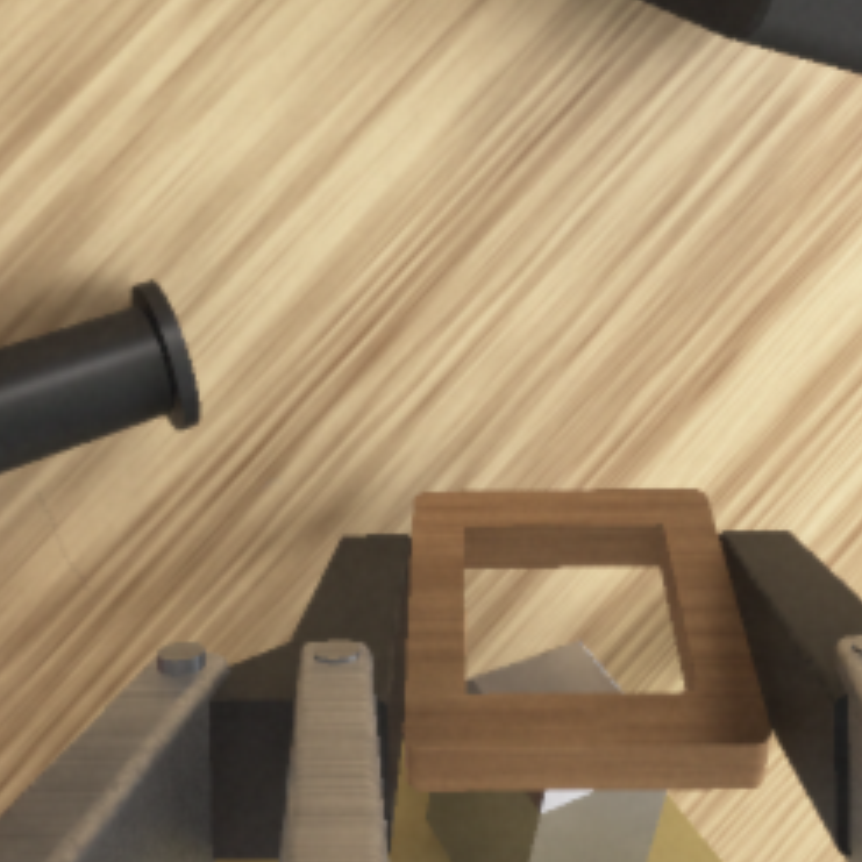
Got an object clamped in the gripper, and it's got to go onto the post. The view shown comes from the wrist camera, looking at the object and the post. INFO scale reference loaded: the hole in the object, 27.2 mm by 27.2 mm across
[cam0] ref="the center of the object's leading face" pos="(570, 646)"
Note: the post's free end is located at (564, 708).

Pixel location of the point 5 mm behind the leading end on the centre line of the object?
(571, 618)
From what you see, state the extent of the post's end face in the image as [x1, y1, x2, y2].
[472, 642, 659, 783]
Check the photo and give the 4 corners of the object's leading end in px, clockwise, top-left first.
(415, 533), (701, 529), (768, 790), (405, 793)
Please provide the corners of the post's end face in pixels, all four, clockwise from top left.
(472, 679), (578, 642), (659, 737), (547, 783)
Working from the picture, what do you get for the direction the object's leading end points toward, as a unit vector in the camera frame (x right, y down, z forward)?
[0.03, 0.89, 0.45]
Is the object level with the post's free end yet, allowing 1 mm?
No
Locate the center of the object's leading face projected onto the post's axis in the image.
(579, 642)
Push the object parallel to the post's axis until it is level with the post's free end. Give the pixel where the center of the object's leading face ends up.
(555, 712)
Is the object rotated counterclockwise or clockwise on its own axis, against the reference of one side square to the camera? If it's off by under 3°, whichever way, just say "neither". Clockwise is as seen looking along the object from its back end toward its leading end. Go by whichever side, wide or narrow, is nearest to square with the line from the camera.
Counterclockwise
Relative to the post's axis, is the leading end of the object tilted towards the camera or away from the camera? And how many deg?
Away, 7°
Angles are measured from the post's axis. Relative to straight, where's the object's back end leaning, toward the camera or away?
It's leaning toward the camera.
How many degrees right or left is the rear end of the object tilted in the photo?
8° left.
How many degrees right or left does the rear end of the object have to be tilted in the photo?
8° right.
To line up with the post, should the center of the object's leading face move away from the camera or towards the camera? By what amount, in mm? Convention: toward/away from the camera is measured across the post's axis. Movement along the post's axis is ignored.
Away, 1 mm
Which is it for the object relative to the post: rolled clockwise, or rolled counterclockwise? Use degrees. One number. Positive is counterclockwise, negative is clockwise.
-30
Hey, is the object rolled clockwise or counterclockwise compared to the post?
Clockwise
